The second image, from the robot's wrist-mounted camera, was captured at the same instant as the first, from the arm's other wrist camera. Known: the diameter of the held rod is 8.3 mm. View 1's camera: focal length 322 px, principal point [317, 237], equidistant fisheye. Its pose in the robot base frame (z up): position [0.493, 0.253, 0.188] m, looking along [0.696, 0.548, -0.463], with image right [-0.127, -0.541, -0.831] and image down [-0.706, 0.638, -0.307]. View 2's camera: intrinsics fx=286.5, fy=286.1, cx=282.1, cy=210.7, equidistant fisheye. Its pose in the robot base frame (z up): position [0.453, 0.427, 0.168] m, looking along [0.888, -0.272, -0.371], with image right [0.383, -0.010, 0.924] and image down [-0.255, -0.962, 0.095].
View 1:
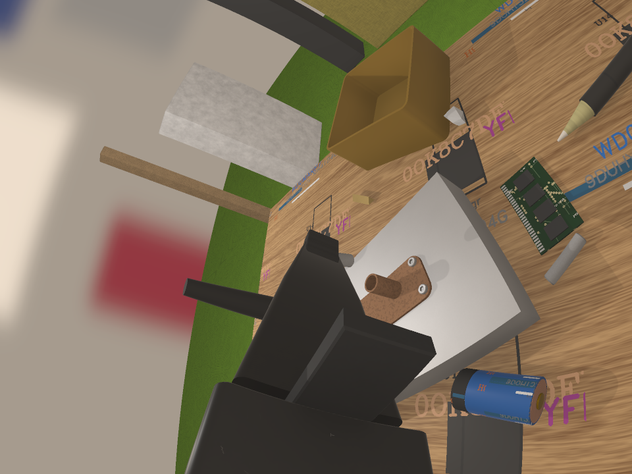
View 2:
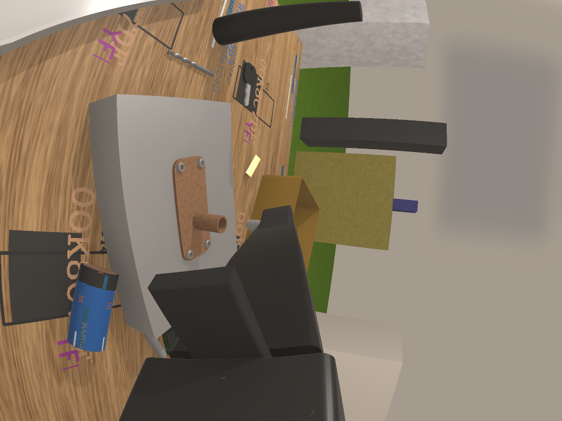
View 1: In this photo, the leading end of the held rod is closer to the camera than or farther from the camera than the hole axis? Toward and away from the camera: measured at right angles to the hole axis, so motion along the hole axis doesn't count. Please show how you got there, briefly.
View 1: tip at [350, 260], hole at [371, 282]
View 2: tip at [249, 225], hole at [222, 224]
Let g be the gap along the axis, d the offset away from view 1's camera, and s the offset downward in view 1
s ≈ -9.3 mm
In view 1 it looks 16.3 mm out along the axis: 0.78 g + 0.63 d + 0.02 s = 16.3
In view 2 it looks -2.3 mm across the axis (down is positive): -0.9 d - 0.44 s = -2.3
Solving: g = 15.4 mm, d = 7.1 mm
Answer: Farther

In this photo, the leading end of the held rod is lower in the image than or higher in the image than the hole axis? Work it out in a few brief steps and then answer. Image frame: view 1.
Tip at [350, 260], hole at [371, 282]
Gap along the axis ≈ 15.4 mm
Pushed straight in, it lands at [369, 267]
Its miss has a component of 14.3 px up in the image
Scale that way ≈ 1.54 px/mm
Offset = 14.3 / 1.54 = 9.3 mm
Answer: Higher
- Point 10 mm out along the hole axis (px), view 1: [359, 279]
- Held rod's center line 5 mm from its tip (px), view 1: [344, 260]
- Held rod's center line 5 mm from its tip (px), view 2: [255, 225]
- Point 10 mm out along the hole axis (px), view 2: [234, 226]
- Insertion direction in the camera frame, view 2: [-0.92, -0.10, 0.37]
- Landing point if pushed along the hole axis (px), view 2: [231, 222]

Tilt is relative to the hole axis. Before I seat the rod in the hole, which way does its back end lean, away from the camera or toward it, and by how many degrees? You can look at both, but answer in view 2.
Toward the camera, by 11 degrees.

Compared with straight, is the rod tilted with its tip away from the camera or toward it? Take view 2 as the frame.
It's tilted with its tip away from the camera.
